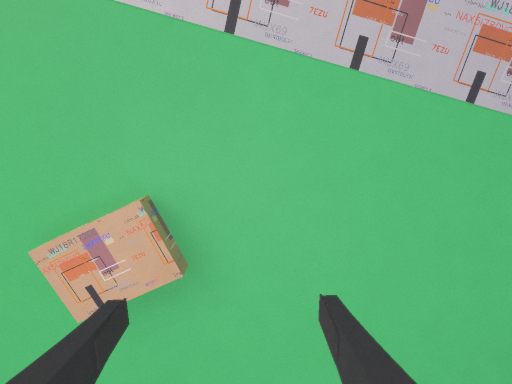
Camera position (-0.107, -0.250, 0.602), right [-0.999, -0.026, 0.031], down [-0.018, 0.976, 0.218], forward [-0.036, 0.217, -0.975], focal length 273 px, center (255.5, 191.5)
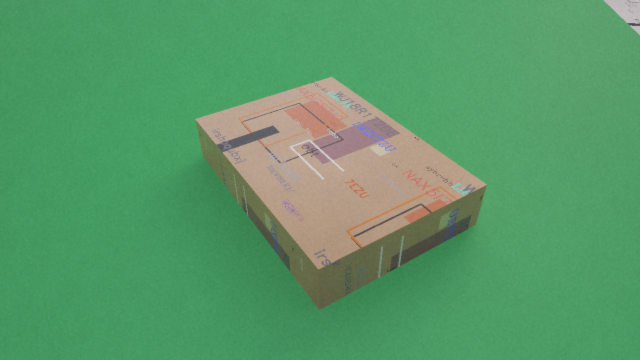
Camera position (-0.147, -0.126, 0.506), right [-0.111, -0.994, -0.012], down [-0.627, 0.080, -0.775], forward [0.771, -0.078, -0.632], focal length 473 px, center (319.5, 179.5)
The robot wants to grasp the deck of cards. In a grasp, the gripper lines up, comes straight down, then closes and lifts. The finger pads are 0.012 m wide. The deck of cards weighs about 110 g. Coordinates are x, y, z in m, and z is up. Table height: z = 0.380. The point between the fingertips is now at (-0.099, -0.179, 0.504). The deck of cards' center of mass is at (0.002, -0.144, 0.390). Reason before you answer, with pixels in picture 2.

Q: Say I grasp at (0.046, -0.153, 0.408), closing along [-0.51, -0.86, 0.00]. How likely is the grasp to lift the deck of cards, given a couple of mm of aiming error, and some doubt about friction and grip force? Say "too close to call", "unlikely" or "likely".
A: Open fingertips: (261, 62) and (419, 92)
Their height above the table: 0.028 m
Way in: clear.
Between the pads: nothing. They close 0.008 m short of it.
Answer: unlikely
